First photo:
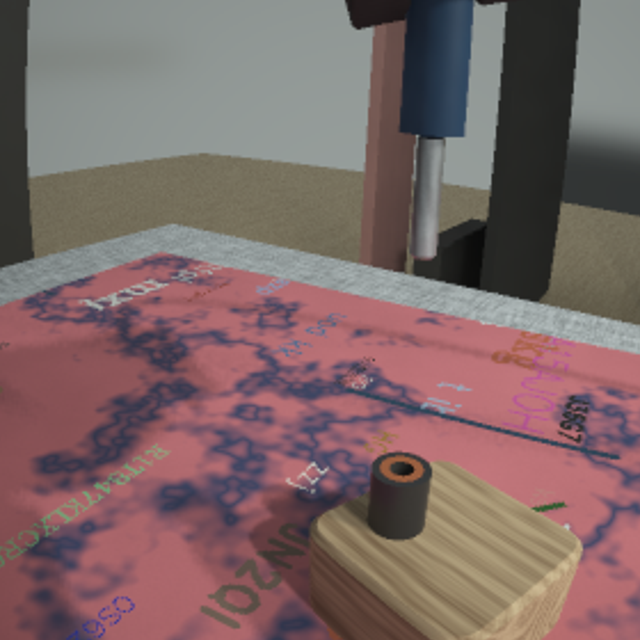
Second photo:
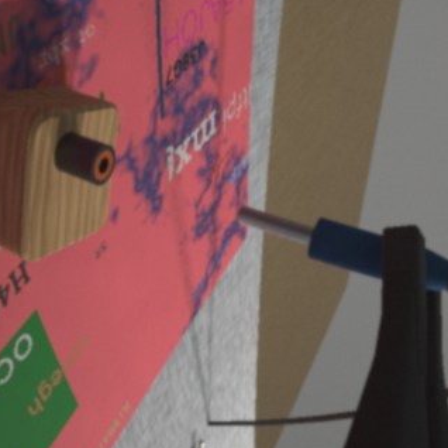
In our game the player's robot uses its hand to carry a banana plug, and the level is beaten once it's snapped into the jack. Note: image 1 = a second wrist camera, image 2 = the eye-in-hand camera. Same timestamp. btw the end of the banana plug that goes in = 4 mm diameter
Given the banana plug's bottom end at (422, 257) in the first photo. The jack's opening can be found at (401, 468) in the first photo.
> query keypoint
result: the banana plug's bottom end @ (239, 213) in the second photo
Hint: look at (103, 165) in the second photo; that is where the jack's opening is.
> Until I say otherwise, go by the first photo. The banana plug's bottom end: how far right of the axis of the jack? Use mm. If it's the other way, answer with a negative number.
0.0
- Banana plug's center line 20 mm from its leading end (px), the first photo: (432, 119)
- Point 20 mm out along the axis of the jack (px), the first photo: (412, 364)
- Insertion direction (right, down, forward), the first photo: [-0.06, 0.95, 0.30]
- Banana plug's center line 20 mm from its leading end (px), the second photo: (324, 240)
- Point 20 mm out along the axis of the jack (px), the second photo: (172, 190)
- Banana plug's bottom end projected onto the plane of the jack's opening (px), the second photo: (103, 165)
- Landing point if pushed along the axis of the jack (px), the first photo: (401, 468)
